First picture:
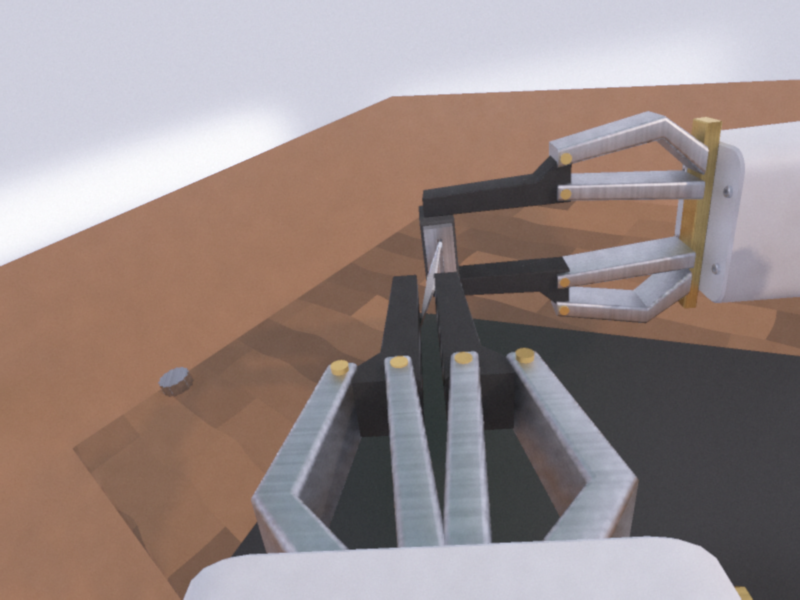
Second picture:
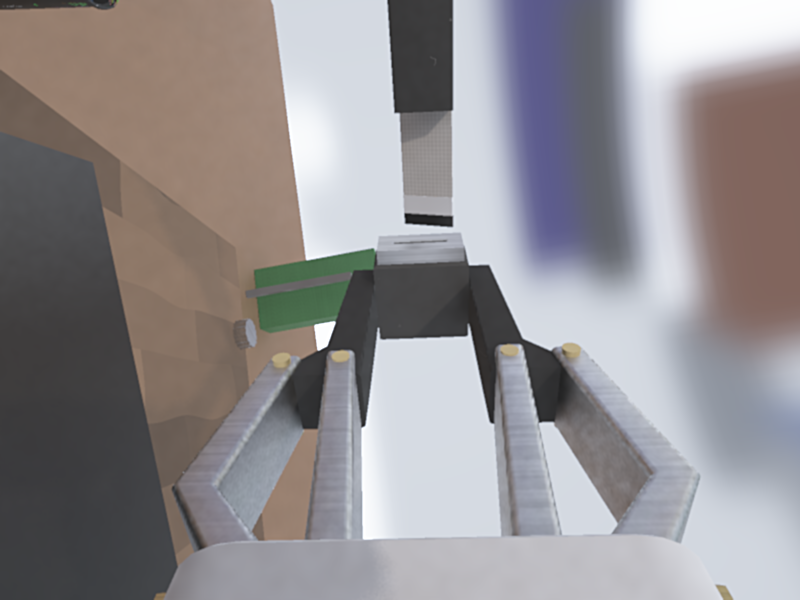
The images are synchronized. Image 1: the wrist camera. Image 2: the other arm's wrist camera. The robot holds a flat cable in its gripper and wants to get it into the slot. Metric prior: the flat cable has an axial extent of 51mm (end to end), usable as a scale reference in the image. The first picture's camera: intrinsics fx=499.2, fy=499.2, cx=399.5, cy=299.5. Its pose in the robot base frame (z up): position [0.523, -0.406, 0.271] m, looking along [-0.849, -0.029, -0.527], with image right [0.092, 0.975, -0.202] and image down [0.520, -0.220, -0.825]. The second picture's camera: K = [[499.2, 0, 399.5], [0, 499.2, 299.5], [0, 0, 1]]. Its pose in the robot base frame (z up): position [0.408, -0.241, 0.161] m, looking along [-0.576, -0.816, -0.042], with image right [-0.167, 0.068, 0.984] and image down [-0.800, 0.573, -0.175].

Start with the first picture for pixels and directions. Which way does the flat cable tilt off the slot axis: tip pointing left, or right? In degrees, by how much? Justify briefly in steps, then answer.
Tip at [435, 256]
50 mm back along its center line: [426, 309]
If it were straight, that would be at [441, 308]
The difference has a component of 15.5 px left
At about 2.88 px/mm, that's 15.5 / 2.88 = 5.4 mm
Its back end leans asin(5.4 / 50) = 6° that way, so its tip points right
Answer: 6° right
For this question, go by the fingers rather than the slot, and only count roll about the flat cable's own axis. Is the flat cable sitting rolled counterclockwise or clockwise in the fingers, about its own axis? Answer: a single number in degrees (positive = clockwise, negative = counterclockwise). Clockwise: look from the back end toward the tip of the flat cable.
+21
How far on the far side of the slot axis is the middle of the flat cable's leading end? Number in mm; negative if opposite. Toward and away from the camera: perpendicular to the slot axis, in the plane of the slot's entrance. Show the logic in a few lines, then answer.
The first picture: tip at [435, 256], slot at [441, 259]
The second picture: tip at [428, 225], slot at [419, 241]
Let g be the gap along the axis, d the offset away from the first picture's camera, and s the offset to the right in the first picture
s ≈ -2.5 mm
In the first picture it looks -1.4 mm out along the axis: 0.37 g + 0.93 d + 0.01 s = -1.4
In the second picture it looks 5.3 mm out along the axis: 0.92 g - 0.01 d - 0.4 s = 5.3
Solving: g = 4.6 mm, d = -3.3 mm
Answer: -3.3
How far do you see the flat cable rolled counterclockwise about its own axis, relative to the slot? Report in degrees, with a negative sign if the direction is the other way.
-23
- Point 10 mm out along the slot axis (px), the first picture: [442, 267]
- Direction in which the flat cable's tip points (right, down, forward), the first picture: [0.12, -0.45, 0.89]
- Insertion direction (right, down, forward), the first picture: [0.02, -0.44, 0.90]
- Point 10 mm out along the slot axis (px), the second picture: [418, 213]
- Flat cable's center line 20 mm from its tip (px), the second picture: [426, 165]
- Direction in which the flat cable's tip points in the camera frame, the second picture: [0.05, 0.91, 0.41]
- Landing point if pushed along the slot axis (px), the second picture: [429, 238]
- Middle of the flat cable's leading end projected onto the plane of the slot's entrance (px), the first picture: [434, 253]
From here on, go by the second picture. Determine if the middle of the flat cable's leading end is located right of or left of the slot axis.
Right
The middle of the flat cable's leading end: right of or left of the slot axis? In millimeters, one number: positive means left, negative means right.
-3.1
